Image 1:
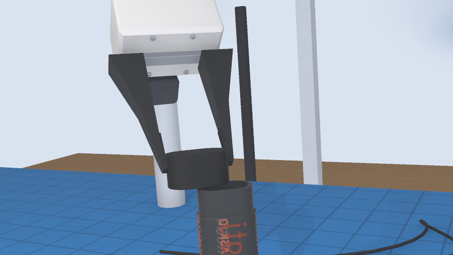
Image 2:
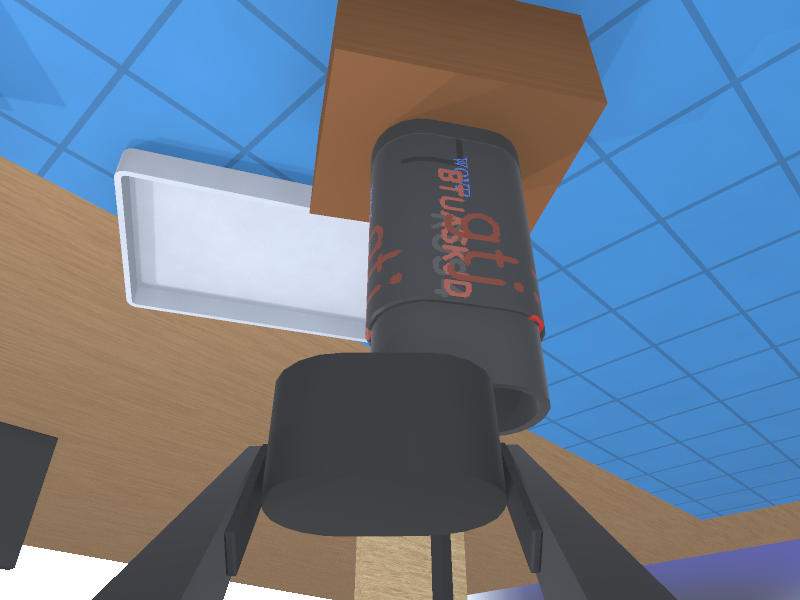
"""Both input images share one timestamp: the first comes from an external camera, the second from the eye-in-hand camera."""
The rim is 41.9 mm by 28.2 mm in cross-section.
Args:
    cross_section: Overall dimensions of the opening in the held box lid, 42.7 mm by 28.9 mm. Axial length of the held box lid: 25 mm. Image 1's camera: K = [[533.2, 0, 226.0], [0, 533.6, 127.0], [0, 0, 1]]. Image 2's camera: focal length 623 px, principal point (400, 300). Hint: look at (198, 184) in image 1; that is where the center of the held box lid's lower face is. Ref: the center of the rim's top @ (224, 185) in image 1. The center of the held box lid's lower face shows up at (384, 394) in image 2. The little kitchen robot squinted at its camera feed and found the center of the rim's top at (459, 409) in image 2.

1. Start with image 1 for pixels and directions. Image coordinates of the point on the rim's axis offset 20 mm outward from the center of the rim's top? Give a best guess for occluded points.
(222, 159)
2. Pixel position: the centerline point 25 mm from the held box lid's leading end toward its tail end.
(196, 151)
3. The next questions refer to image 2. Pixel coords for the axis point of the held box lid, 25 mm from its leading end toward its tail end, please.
(384, 508)
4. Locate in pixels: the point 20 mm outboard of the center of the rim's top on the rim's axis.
(464, 495)
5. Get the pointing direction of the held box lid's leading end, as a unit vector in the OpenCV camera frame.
[-0.01, -0.78, 0.62]
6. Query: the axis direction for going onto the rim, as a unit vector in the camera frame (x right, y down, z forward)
[0.00, -0.82, 0.58]
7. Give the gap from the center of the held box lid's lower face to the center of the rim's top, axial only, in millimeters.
1.2 mm
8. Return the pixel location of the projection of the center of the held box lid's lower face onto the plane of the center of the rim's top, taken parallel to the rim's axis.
(384, 389)
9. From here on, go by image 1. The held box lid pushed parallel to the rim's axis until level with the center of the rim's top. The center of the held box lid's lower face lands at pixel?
(198, 185)
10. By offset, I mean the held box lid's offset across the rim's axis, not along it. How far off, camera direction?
5.1 mm too far from the camera.
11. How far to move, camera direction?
5.1 mm toward the camera.
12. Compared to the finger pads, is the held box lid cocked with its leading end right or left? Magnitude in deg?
0 degrees
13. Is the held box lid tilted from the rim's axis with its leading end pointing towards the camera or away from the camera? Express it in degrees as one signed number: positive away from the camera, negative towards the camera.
-3
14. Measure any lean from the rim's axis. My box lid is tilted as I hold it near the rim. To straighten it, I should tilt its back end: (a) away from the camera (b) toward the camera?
b
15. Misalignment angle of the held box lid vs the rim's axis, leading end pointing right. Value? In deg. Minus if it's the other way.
0
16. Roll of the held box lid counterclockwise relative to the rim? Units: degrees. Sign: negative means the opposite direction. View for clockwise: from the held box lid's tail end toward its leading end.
+12
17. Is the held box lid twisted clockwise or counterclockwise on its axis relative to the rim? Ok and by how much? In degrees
counterclockwise, 12 degrees
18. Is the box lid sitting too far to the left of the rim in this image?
Yes
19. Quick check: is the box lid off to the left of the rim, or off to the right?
It's off to the left.
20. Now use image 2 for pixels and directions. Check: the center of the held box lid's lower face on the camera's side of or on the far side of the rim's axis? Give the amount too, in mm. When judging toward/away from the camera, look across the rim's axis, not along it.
camera's side, 11.0 mm
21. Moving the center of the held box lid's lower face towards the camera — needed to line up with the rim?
no
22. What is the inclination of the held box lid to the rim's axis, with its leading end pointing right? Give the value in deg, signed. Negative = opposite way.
-1
